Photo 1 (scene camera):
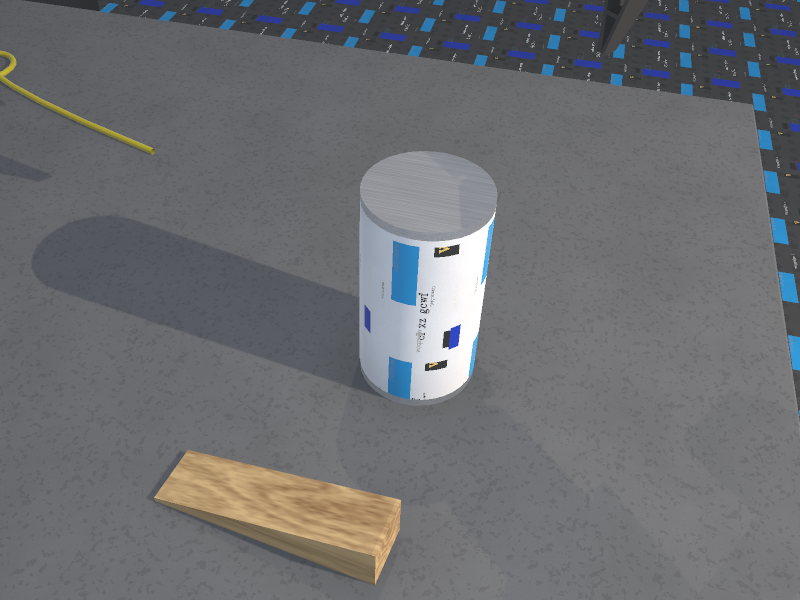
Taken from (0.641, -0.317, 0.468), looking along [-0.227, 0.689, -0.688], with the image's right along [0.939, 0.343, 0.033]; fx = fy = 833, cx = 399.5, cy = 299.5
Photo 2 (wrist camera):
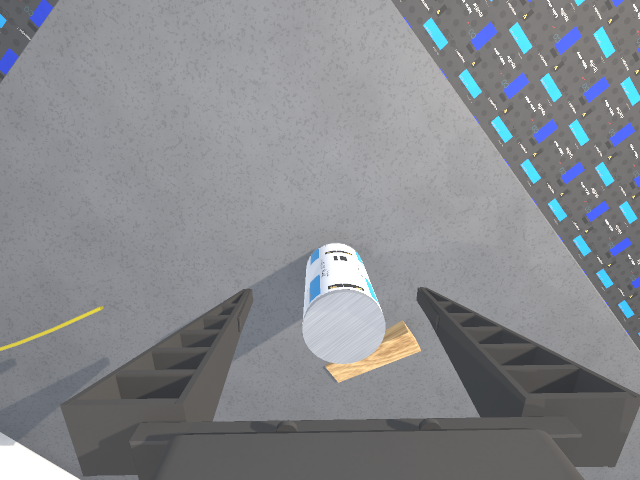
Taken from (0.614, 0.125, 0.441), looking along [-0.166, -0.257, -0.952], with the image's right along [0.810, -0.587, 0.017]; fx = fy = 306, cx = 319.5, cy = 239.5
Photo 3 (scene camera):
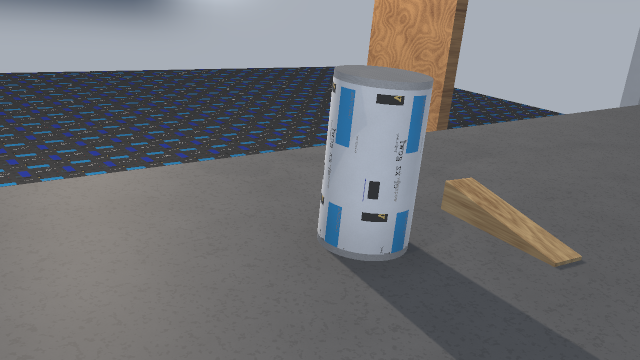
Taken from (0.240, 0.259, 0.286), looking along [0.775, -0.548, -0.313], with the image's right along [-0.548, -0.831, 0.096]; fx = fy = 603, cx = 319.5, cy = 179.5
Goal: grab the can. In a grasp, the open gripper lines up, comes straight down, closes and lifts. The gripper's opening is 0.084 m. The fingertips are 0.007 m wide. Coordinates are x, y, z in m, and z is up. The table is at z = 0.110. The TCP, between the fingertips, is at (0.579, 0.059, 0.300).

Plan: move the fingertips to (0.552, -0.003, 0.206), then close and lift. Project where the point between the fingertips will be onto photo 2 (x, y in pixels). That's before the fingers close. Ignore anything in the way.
(343, 310)

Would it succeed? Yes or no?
Yes
